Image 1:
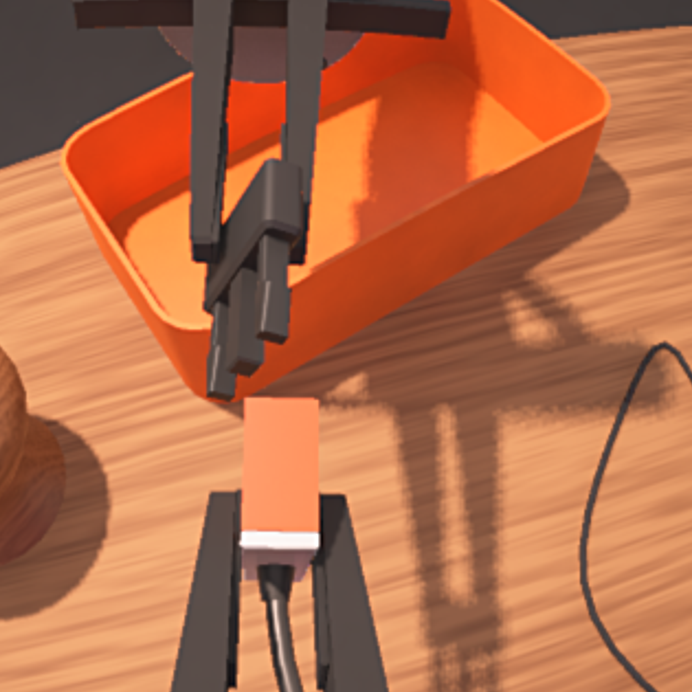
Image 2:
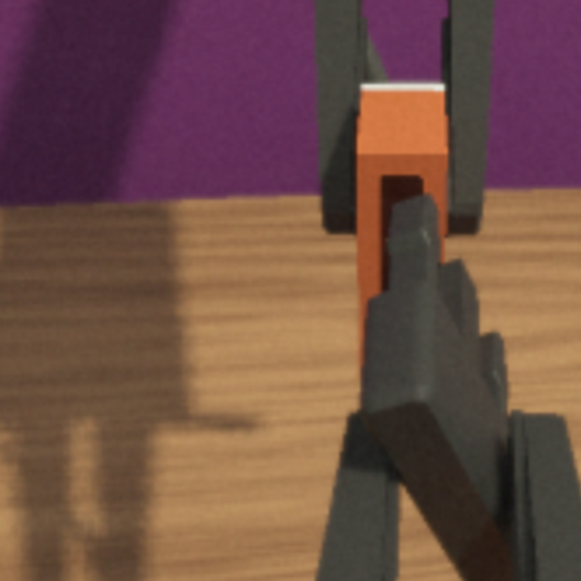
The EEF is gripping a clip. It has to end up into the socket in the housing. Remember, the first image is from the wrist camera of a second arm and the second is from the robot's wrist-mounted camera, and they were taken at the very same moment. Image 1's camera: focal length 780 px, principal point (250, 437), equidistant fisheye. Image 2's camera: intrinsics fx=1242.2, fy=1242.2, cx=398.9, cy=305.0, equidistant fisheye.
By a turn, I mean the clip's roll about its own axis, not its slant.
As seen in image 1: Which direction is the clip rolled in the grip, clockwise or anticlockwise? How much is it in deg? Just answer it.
clockwise, 23°
